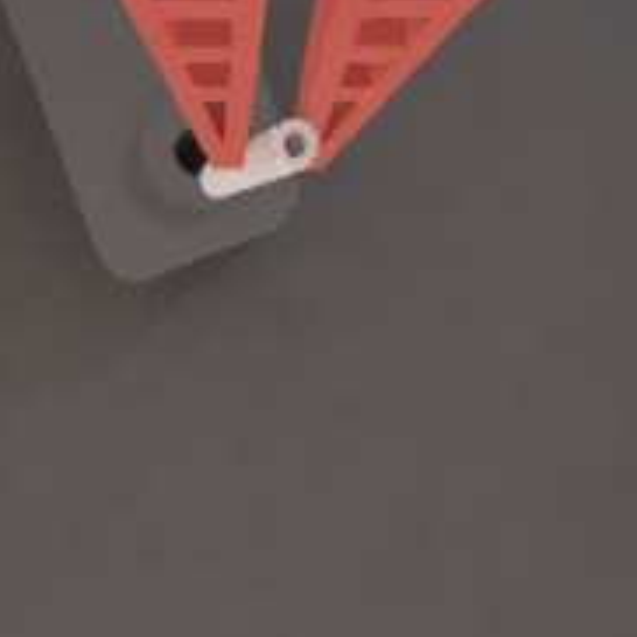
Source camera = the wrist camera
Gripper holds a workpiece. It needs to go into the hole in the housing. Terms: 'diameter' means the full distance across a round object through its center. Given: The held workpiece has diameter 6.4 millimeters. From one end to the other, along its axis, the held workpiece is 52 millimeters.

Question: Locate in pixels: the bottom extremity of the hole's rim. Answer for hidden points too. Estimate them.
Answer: (195,174)
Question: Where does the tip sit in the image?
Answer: (217,179)
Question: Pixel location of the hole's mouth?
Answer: (195,151)
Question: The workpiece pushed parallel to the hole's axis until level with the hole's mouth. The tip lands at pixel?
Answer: (215,187)
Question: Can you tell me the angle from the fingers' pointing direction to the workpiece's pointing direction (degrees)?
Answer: 22.4
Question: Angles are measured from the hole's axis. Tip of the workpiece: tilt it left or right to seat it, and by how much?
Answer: Right by 10.2°
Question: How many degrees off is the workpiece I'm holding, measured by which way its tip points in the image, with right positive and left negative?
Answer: -10.2°
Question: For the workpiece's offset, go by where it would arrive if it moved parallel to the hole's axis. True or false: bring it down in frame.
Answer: False
